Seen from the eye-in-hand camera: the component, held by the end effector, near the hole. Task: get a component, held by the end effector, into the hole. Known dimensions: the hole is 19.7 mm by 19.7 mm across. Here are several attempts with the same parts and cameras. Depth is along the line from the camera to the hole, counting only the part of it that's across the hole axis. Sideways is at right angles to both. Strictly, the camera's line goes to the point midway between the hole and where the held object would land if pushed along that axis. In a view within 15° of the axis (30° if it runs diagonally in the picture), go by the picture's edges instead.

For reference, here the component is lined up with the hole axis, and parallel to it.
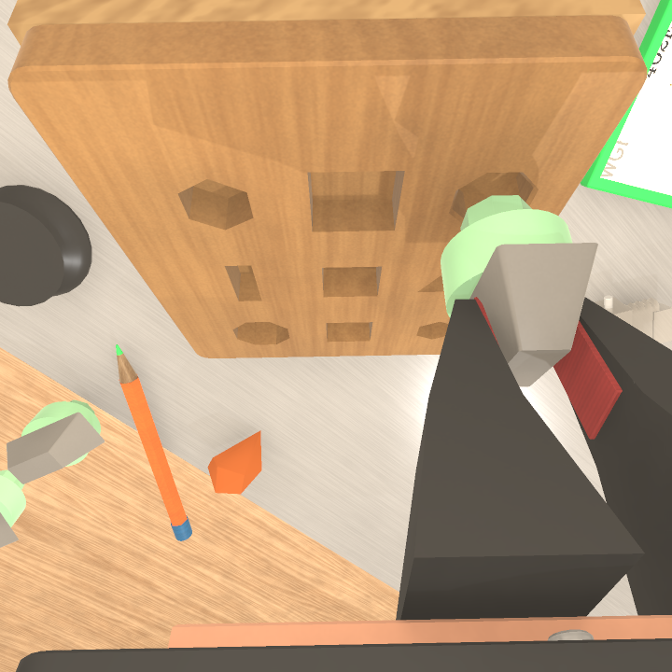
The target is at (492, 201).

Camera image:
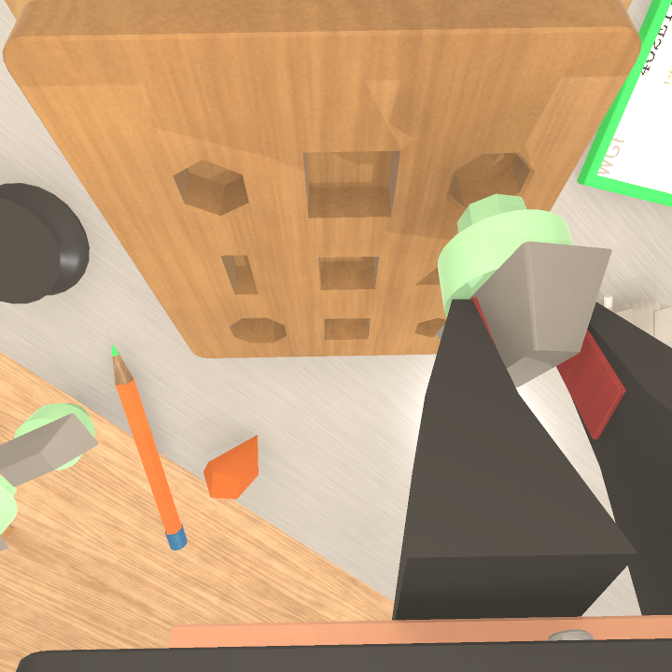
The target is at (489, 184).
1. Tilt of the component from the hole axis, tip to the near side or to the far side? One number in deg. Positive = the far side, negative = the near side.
-3
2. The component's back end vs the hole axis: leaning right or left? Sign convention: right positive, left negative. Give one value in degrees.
0

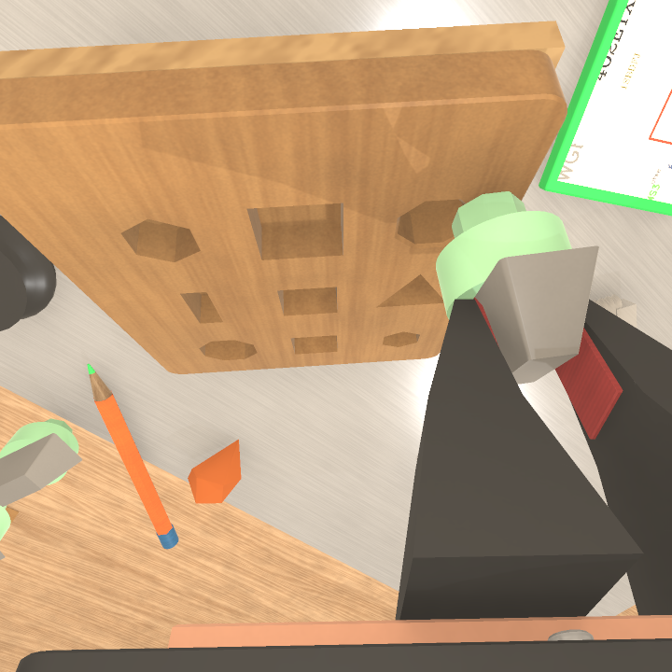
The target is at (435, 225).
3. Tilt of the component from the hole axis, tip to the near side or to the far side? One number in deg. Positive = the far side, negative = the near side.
-4
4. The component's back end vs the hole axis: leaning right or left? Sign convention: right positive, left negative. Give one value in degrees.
3

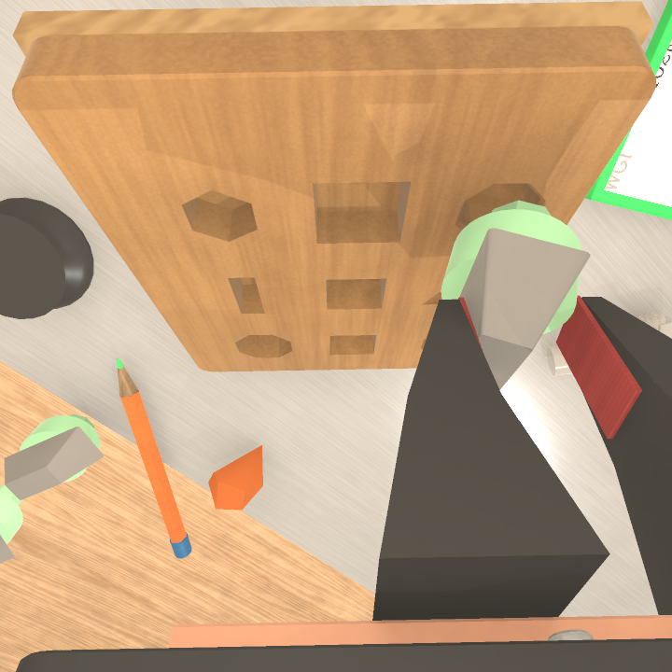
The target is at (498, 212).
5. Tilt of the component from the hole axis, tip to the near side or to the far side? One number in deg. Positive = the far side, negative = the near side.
10
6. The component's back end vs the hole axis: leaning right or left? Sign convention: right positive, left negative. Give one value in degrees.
-17

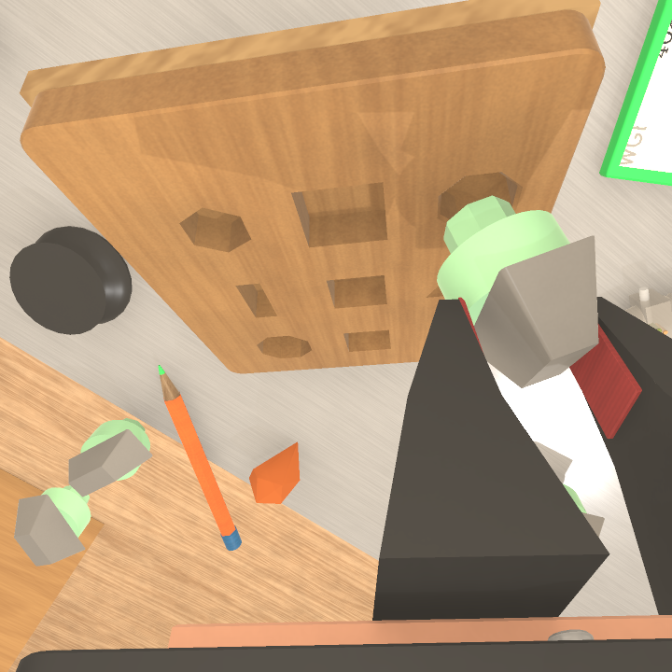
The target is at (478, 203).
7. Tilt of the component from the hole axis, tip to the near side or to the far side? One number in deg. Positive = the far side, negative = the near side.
-10
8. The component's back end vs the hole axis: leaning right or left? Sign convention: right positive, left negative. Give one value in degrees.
16

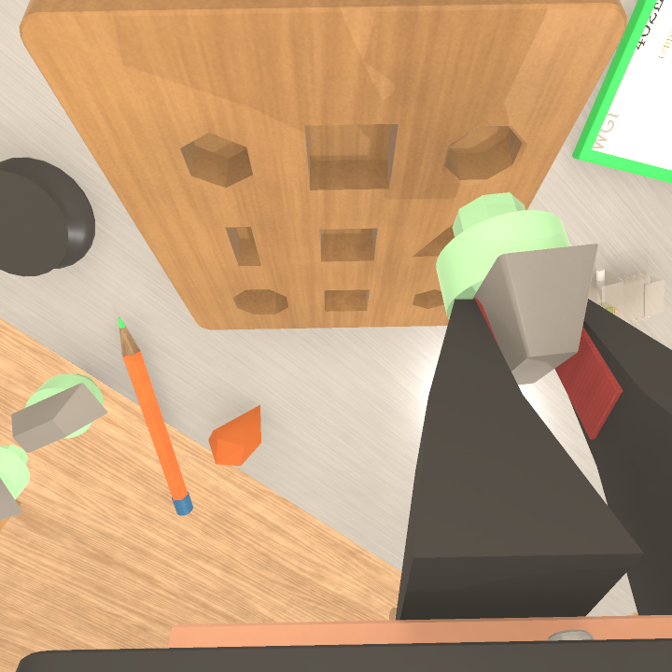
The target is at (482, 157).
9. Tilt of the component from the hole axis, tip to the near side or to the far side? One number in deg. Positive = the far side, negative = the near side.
-5
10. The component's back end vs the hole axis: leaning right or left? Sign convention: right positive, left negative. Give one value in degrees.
4

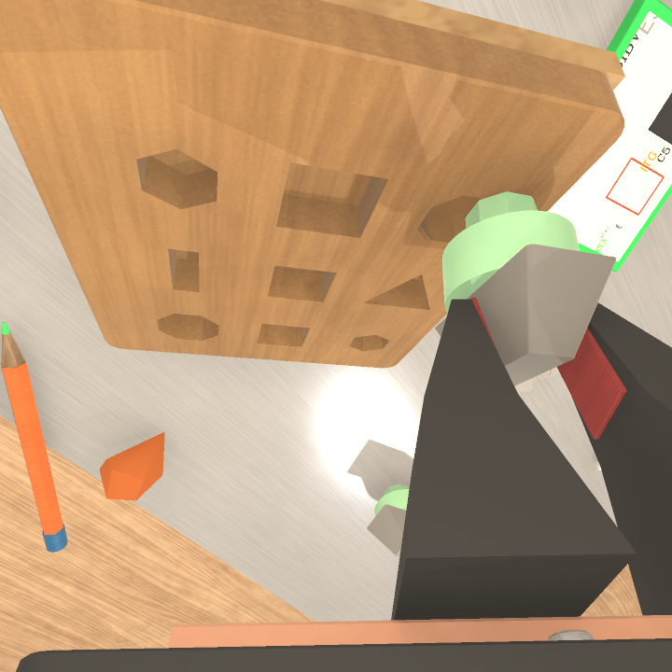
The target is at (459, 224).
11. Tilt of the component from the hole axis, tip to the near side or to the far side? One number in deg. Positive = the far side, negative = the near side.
-2
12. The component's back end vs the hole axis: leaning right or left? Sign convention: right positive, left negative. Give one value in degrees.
-4

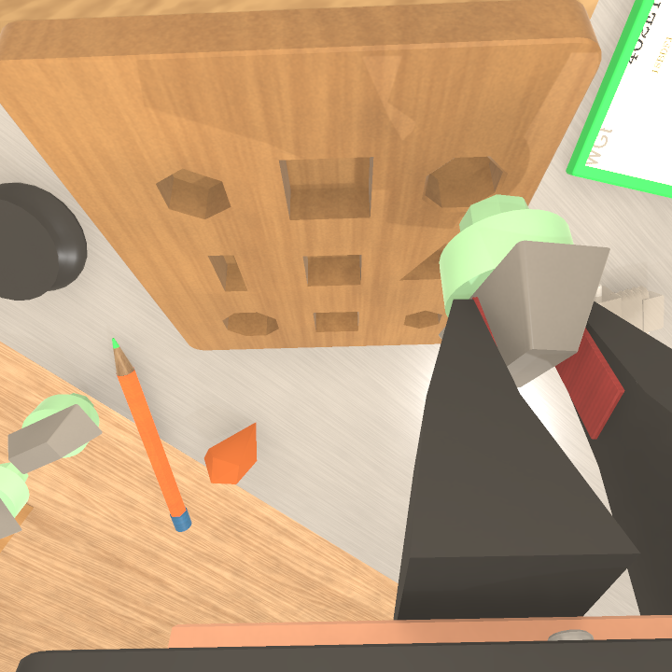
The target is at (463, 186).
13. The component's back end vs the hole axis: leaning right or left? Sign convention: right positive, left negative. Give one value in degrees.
0
